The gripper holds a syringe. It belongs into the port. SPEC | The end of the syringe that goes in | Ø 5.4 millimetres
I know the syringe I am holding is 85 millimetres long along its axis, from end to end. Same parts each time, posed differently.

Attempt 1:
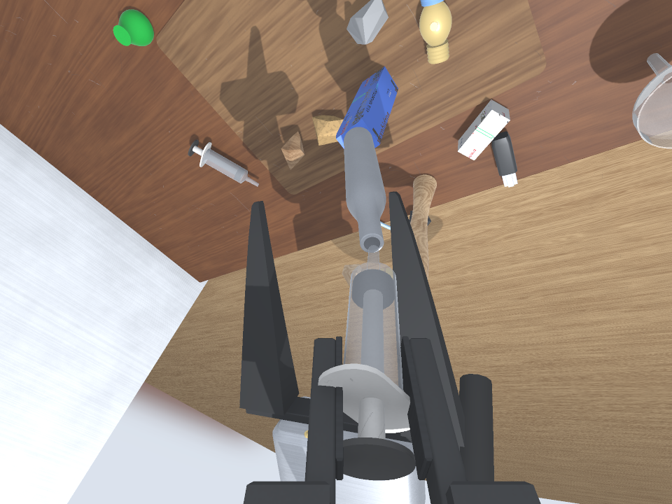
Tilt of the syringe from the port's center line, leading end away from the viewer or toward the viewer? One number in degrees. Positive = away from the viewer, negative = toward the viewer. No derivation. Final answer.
-0.8

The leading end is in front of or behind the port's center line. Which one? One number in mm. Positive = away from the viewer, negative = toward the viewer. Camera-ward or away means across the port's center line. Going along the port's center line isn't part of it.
2.6

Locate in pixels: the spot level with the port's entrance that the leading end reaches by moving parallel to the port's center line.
(373, 248)

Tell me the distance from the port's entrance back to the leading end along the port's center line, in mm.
0.3 mm

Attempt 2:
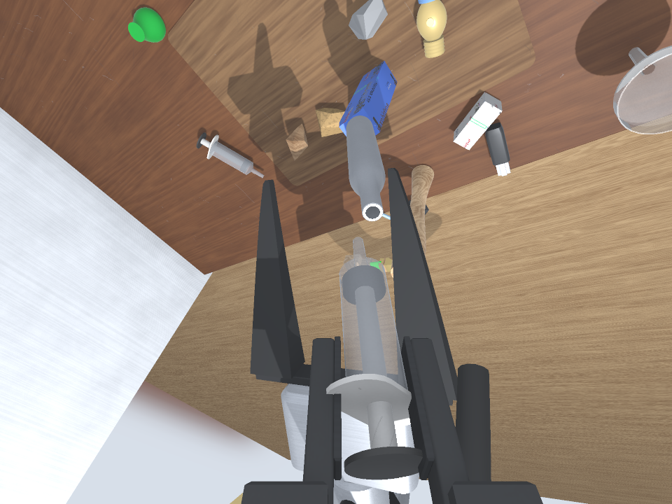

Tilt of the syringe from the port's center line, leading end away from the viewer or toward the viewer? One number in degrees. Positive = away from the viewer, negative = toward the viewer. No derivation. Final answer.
-7.0

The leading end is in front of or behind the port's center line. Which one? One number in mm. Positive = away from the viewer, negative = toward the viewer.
-1.6

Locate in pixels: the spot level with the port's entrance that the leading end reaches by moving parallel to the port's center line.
(355, 212)

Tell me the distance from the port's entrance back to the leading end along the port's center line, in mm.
24.0 mm
